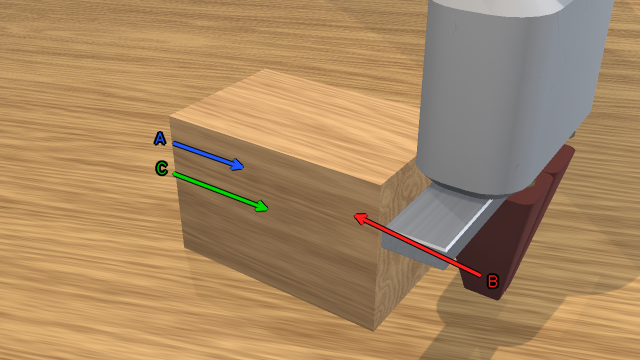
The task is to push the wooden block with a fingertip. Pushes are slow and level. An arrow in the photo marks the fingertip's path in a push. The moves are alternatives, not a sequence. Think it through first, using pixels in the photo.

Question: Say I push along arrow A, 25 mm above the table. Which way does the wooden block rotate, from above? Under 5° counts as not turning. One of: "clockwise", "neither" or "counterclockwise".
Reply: Center of mass: (314, 187)
Path: (174, 143) to (241, 167)
The line of the push goes through the center of mass.
That leaves almost no lever to turn it.
Answer: neither

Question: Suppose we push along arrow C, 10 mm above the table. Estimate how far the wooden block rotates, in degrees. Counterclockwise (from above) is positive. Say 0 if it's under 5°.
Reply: Center of mass: (314, 187)
Path: (174, 173) to (265, 208)
The line of the push goes through the center of mass.
That leaves almost no lever to turn it.
Answer: 0
